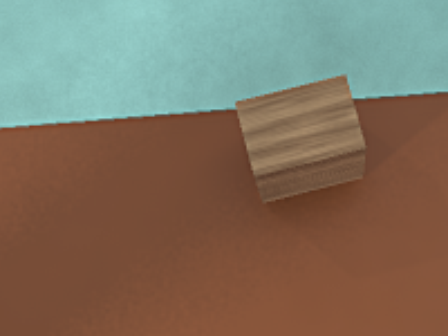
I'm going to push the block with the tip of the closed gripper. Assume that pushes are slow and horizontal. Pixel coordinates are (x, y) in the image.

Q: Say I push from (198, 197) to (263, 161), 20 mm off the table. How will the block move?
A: It slides along with almost no turn.
